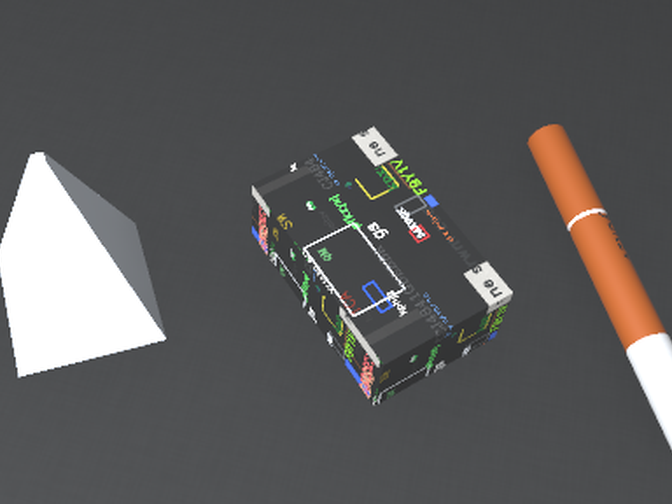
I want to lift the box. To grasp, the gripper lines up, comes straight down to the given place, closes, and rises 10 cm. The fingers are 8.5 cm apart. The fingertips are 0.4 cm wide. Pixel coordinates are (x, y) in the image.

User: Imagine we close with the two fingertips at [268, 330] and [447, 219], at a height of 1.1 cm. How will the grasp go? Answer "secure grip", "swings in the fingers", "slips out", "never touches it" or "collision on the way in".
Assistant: secure grip
